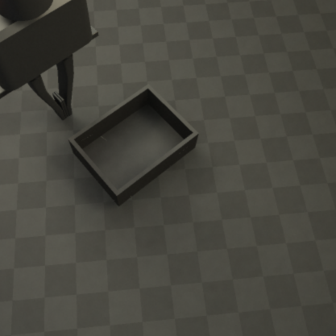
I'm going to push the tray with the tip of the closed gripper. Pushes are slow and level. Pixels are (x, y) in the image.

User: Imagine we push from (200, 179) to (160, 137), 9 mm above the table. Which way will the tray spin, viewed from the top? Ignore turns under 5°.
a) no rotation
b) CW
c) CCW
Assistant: c
